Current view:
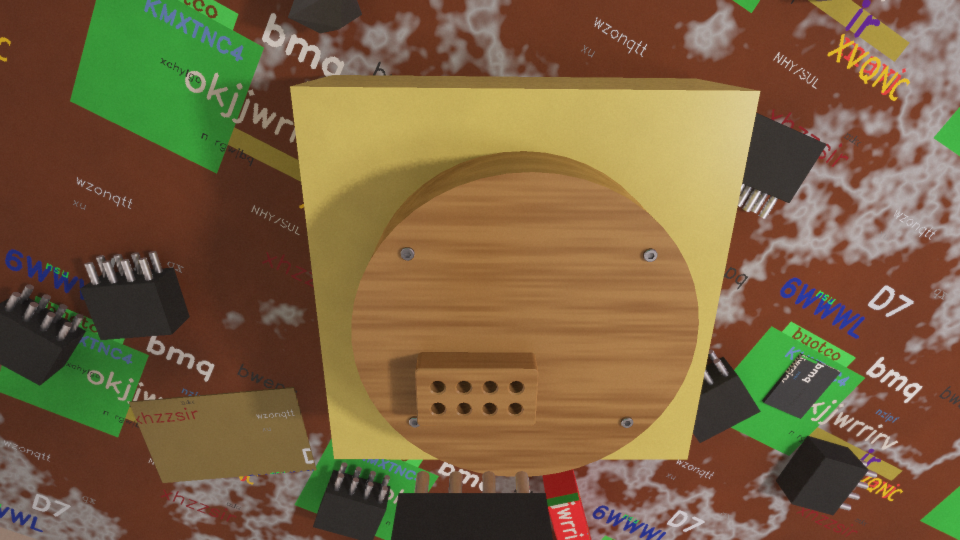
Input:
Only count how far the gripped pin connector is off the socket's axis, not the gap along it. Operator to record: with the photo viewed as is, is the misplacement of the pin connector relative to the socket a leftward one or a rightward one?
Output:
Leftward
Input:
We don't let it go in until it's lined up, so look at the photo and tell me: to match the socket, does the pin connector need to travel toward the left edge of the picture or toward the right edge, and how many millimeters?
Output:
Toward the right edge, 1.2 mm
